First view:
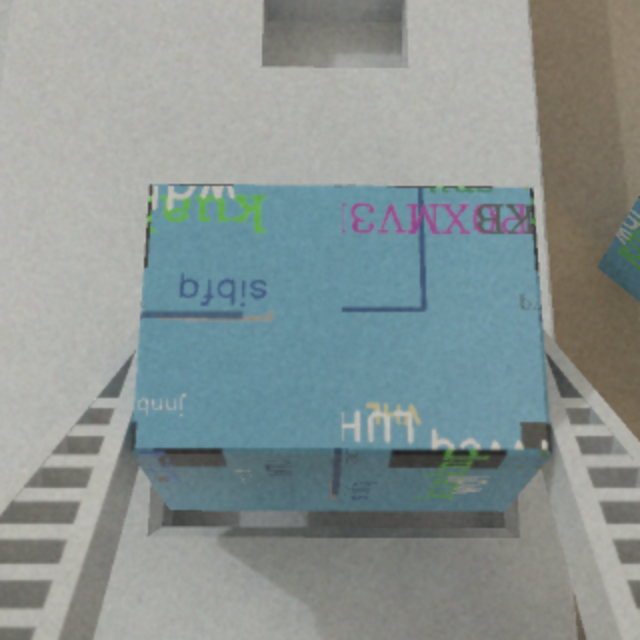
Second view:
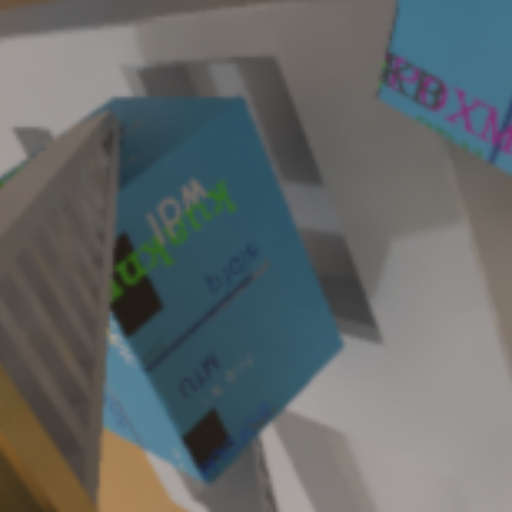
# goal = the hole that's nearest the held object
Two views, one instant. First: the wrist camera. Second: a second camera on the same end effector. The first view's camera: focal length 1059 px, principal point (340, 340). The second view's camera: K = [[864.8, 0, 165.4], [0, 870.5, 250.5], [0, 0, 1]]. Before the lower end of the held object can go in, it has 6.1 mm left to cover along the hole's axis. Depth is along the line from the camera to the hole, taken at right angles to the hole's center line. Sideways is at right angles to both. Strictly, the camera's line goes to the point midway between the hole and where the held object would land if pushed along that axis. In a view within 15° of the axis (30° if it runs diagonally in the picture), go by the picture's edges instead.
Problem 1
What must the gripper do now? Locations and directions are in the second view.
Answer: It's lined up and straight, so guide it straight in.
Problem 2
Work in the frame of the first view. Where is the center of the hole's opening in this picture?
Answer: (334, 402)
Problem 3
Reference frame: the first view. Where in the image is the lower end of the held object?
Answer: (337, 397)
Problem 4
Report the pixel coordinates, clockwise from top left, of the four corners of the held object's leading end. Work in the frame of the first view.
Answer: (186, 293), (488, 295), (499, 508), (175, 507)
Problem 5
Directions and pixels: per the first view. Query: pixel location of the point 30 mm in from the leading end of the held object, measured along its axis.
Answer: (341, 333)
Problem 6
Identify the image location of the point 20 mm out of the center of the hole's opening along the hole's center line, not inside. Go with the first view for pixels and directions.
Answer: (336, 363)
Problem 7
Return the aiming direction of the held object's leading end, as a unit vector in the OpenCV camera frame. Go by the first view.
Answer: [-0.02, 0.34, 0.94]
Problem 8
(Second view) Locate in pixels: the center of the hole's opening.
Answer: (247, 201)
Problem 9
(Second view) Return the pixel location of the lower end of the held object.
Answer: (228, 217)
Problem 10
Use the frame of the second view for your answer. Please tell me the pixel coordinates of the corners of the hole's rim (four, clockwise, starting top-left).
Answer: (127, 73), (271, 66), (374, 335), (231, 296)
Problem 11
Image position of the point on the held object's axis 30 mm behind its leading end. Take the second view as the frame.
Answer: (114, 314)
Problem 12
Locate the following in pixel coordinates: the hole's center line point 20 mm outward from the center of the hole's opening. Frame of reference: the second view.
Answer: (175, 261)
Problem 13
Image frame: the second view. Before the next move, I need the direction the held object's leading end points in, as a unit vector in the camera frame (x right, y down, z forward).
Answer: [0.70, -0.58, 0.42]
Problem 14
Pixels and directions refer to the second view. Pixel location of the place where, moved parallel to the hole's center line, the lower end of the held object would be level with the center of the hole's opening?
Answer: (250, 199)
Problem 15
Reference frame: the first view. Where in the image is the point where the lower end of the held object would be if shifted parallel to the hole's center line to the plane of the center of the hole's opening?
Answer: (337, 408)
